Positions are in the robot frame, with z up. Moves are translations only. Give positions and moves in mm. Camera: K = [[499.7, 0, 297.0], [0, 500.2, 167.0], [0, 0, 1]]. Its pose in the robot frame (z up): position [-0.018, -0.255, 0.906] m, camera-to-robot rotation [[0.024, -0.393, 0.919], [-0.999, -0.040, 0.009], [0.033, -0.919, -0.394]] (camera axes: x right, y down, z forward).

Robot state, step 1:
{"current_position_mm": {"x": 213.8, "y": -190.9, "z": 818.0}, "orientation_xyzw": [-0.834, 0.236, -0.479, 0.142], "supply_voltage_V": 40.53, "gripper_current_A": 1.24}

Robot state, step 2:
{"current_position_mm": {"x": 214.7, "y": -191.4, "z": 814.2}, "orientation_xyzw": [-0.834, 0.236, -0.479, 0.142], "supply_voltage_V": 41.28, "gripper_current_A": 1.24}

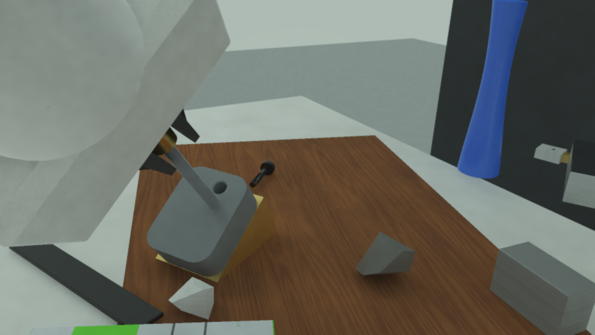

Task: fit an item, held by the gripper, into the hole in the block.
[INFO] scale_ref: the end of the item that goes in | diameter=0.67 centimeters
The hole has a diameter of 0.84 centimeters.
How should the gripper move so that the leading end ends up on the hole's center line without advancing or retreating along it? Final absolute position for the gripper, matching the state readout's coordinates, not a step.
{"x": 225.3, "y": -192.1, "z": 820.9}

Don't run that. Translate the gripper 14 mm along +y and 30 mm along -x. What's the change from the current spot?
{"x": -30.0, "y": 14.0, "z": 0.0}
